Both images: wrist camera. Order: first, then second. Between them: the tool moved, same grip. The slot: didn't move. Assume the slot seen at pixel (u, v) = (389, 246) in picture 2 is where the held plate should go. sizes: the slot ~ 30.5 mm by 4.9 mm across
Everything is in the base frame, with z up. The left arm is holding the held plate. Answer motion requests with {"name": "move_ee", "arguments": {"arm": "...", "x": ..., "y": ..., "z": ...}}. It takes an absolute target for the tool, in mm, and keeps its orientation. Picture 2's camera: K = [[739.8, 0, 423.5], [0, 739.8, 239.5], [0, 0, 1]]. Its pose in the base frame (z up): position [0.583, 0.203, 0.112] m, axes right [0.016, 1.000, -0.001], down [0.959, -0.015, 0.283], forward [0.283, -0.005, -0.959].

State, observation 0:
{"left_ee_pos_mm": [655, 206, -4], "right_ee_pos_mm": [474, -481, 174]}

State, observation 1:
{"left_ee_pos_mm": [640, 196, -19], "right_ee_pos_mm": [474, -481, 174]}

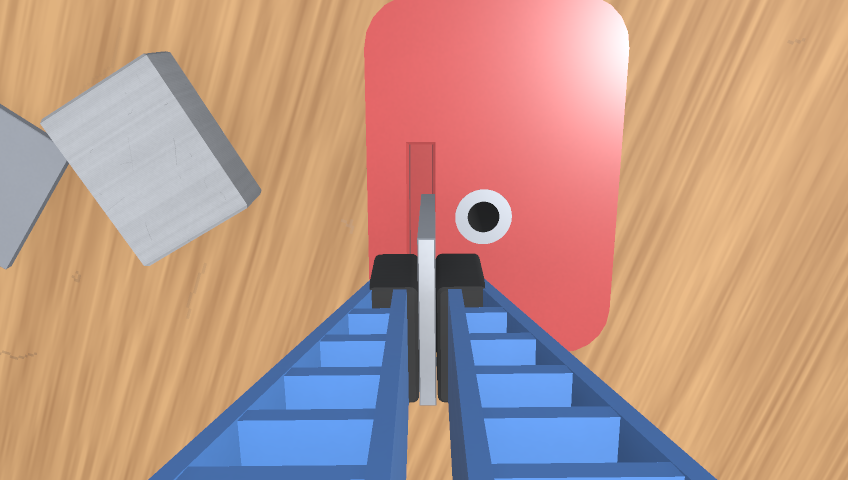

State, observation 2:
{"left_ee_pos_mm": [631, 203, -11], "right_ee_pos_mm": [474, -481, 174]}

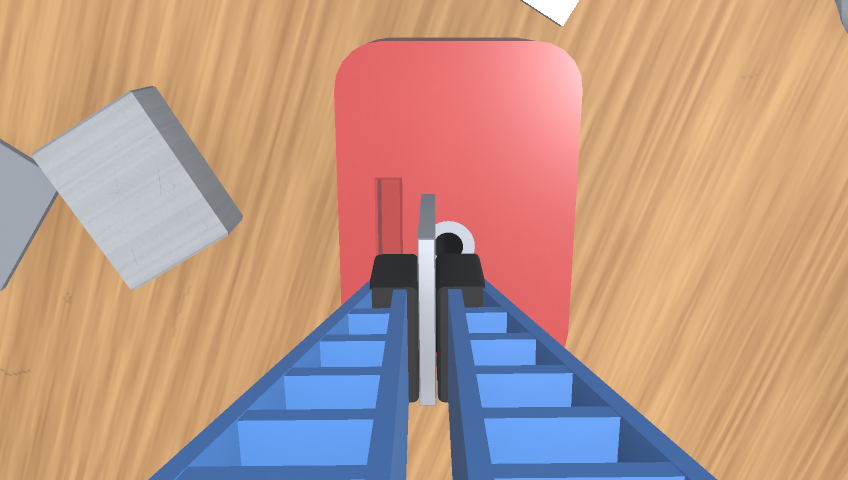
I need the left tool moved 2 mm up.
{"name": "move_ee", "arguments": {"arm": "left", "x": 631, "y": 203, "z": -9}}
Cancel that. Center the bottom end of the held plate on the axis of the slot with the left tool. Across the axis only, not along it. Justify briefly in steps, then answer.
Now at [631, 203, -11]
Move by [0, -9, 0]
x: 631 + 0 = 631
y: 203 - 9 = 194
z: -11 + 0 = -11
So: {"name": "move_ee", "arguments": {"arm": "left", "x": 631, "y": 194, "z": -11}}
